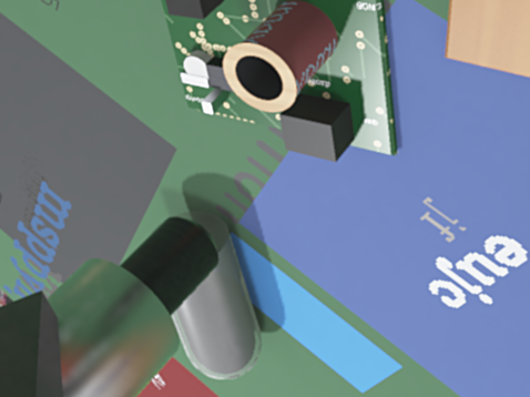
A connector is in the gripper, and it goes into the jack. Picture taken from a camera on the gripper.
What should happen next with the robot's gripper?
Move the connector 9.1 mm left and 15.2 mm away from the camera. Then push it straight in.
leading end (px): [196, 237]
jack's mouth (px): [258, 78]
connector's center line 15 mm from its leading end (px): [123, 313]
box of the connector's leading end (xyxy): [177, 218, 215, 256]
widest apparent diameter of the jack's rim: 55 px
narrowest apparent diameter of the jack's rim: 37 px
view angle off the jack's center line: 48 degrees
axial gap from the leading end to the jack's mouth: 41.0 mm
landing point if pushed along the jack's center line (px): [348, 65]
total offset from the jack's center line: 17.7 mm
